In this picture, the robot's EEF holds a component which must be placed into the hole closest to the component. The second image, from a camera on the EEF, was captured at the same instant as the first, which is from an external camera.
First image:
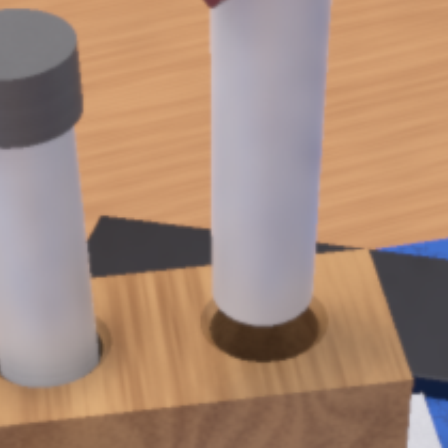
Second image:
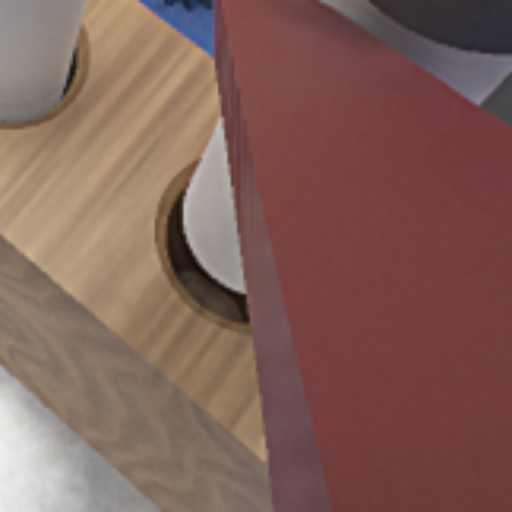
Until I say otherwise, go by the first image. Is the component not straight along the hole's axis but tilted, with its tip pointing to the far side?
yes

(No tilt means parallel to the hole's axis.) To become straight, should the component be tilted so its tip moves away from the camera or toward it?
It should be tilted so its tip moves toward the camera.

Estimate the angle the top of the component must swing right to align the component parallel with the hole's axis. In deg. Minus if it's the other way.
-2

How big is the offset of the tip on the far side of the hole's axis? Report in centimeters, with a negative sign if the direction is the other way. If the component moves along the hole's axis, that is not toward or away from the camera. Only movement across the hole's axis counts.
0.0

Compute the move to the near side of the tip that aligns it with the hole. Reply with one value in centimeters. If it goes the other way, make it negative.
0.0

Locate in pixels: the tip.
(262, 293)

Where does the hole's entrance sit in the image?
(264, 320)

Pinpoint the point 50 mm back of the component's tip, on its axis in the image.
(268, 61)

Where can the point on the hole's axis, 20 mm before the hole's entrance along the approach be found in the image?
(263, 230)

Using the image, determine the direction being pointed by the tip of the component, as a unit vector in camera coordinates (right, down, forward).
[0.01, 0.63, 0.78]

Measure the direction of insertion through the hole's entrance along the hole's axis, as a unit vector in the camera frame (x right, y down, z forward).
[0.04, 0.71, 0.70]

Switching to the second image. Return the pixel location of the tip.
(255, 221)

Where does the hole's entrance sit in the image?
(245, 240)

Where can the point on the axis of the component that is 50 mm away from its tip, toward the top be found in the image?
(335, 103)

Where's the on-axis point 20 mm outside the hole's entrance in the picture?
(280, 187)

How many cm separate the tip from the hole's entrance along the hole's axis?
0.6 cm

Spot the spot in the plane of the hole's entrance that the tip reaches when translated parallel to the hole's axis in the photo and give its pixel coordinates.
(245, 236)

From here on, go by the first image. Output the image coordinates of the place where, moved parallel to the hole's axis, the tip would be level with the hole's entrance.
(262, 319)
